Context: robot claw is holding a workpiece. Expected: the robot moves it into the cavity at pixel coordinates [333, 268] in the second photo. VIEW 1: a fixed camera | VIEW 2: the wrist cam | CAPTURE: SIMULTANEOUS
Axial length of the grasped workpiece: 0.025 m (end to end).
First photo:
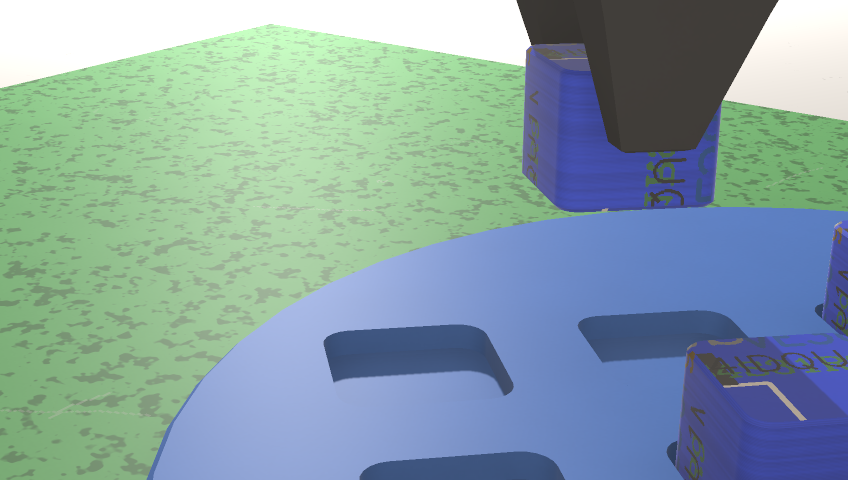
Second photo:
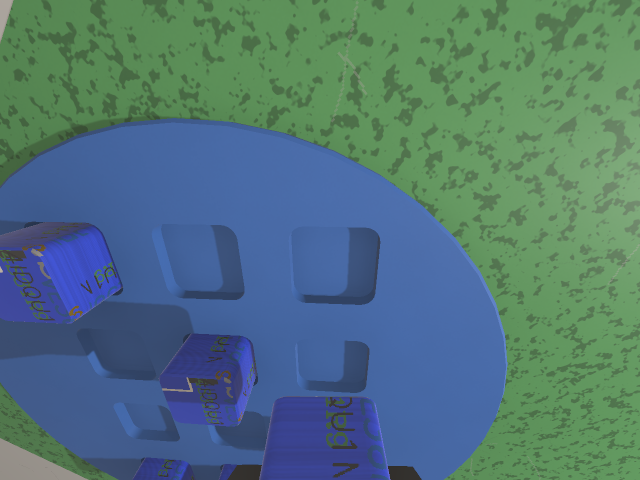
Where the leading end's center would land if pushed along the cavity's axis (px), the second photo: [328, 341]
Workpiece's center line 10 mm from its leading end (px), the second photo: [324, 467]
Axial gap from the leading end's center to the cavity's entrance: 34 mm
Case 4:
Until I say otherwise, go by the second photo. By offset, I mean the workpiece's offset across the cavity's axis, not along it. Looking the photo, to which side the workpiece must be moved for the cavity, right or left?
Right
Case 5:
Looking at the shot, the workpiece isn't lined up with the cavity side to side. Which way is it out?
Left
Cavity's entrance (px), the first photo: [415, 363]
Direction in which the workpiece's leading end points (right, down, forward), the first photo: [-0.01, 0.95, 0.30]
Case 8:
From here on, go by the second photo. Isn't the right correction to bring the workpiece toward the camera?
Yes
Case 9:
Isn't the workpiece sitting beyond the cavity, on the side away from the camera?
Yes
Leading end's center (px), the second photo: [324, 427]
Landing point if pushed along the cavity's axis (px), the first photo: [602, 354]
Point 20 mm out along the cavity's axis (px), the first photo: [417, 266]
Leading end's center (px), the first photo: [614, 188]
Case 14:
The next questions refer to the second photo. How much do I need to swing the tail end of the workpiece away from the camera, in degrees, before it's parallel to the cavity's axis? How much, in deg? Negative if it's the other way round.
0
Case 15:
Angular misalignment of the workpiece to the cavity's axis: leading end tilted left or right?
Left
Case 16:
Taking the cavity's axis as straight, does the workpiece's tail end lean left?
No
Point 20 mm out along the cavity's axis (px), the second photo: [332, 300]
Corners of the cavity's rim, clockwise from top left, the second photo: [287, 226], [381, 227], [374, 305], [292, 302]
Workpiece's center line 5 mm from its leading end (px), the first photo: [615, 162]
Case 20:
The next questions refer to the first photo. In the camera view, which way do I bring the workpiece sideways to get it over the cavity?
To the left
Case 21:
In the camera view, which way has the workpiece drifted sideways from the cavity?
To the right
